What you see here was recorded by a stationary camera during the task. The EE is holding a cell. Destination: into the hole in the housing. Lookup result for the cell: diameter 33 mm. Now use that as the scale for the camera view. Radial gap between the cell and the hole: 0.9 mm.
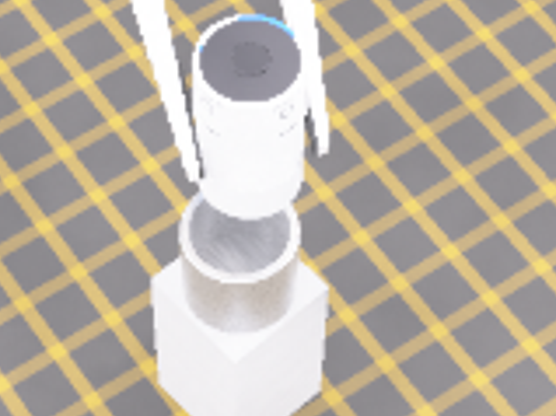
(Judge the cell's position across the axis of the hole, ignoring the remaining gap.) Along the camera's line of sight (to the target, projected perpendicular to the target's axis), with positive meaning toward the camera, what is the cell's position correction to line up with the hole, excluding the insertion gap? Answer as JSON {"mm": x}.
{"mm": -8.2}
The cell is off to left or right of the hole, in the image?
Right
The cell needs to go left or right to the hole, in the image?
Left
